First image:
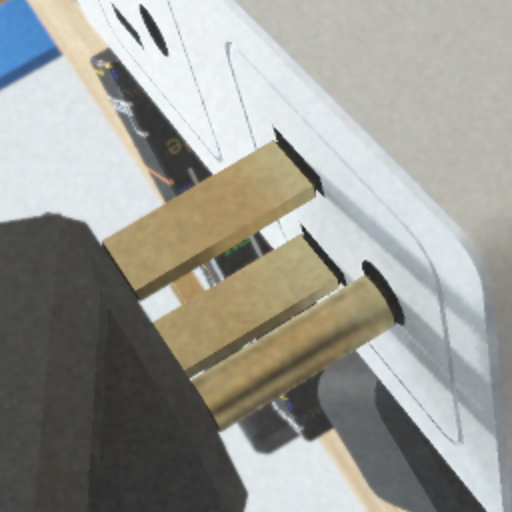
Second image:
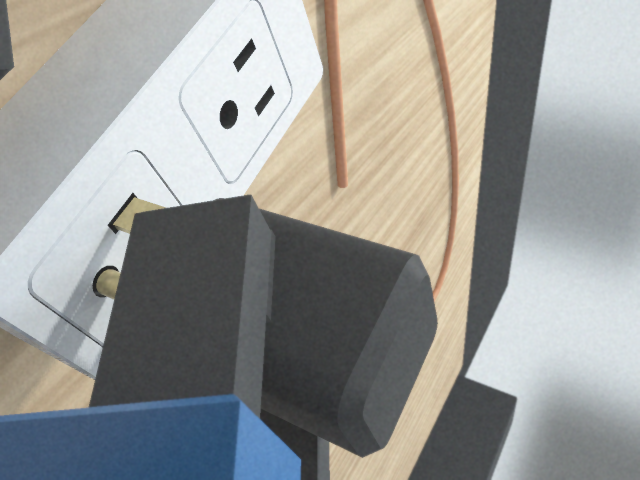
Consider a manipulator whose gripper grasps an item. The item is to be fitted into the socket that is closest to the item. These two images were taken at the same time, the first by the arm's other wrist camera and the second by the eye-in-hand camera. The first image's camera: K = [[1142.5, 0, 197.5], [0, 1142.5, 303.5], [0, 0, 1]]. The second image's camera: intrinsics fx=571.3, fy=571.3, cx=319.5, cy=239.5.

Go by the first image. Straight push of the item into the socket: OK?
Yes. It's lined up and straight, so guide it straight in.
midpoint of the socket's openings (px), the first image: (343, 247)
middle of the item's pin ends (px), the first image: (343, 252)
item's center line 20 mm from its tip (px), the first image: (135, 377)
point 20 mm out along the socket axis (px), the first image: (135, 372)
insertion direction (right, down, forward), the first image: [0.86, -0.51, 0.10]
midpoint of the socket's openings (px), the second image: (125, 255)
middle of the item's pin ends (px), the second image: (125, 255)
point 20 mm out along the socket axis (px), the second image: (209, 287)
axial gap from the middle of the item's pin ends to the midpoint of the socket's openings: 0 mm
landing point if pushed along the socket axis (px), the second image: (124, 254)
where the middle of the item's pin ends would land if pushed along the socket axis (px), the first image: (345, 250)
